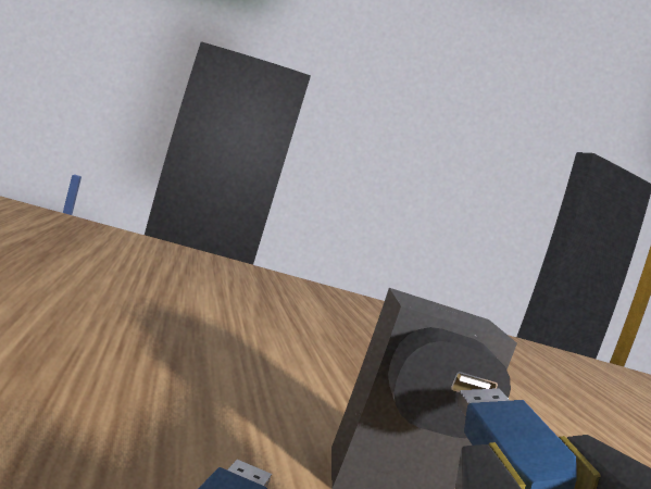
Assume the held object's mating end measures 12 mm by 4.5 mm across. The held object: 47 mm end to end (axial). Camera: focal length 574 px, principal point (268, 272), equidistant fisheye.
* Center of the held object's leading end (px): (478, 396)
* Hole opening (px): (474, 386)
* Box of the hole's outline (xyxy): [452, 372, 496, 399]
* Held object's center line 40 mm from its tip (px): (538, 473)
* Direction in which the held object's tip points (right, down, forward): [0.00, -0.22, 0.98]
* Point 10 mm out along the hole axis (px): (483, 398)
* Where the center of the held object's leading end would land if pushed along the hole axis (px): (470, 385)
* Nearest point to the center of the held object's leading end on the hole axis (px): (482, 397)

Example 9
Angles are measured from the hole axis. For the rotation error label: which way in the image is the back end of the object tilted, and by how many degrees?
Right, 5°

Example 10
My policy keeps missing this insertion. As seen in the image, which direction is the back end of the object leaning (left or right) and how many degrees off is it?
Right, 5 degrees

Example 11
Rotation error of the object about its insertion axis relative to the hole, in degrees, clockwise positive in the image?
-17

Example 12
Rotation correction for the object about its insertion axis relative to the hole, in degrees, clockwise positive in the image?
+17

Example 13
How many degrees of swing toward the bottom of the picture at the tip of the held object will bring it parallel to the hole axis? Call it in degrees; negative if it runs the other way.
4

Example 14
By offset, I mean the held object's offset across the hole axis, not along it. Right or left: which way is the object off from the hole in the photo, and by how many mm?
Left, 1 mm
